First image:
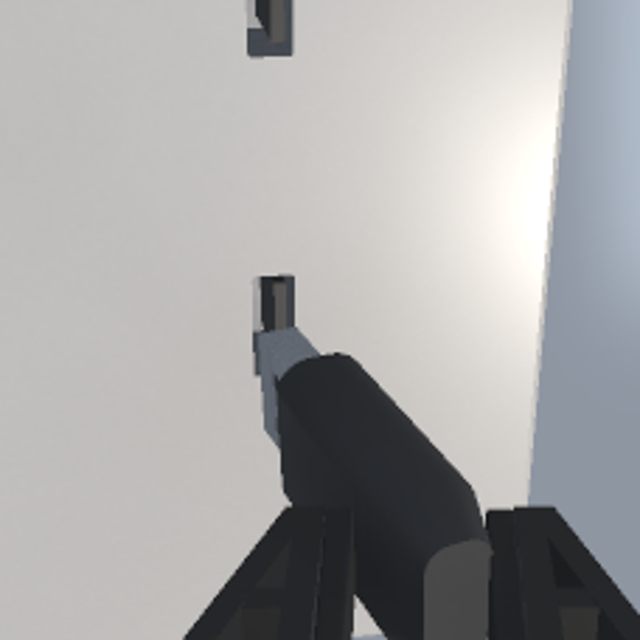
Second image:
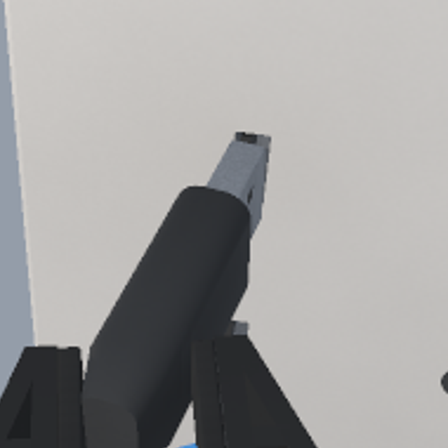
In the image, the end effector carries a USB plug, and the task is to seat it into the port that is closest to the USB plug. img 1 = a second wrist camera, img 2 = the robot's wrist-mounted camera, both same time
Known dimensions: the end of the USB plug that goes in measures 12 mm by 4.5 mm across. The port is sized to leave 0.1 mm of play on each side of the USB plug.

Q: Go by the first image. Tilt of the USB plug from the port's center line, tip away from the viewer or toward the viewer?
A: Toward

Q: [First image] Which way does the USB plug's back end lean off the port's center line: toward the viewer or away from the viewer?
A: Away

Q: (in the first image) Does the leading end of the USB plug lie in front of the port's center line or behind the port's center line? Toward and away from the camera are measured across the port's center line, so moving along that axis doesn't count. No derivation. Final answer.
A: Behind

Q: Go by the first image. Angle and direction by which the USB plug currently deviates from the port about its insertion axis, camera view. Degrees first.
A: 3° counterclockwise

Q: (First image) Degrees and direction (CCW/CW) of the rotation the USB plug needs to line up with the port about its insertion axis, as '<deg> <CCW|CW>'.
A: 3 CW

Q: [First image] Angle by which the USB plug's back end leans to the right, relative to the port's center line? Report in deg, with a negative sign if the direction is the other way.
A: 11

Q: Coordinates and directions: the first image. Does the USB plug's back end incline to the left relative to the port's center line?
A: No
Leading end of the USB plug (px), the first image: (279, 378)
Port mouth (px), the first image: (273, 326)
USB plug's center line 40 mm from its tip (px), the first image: (437, 575)
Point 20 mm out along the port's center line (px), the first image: (304, 411)
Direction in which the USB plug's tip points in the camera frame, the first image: [-0.42, -0.47, 0.78]
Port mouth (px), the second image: (249, 169)
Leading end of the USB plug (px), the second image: (247, 179)
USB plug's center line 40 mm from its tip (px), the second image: (125, 408)
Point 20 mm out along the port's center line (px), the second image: (226, 276)
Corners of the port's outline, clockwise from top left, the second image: (234, 131), (271, 135), (263, 206), (228, 201)
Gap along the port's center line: 5.9 mm
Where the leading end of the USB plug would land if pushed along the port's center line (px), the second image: (253, 149)
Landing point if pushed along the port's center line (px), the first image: (271, 354)

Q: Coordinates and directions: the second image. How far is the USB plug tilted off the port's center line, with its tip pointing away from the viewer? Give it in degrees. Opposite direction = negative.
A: -1
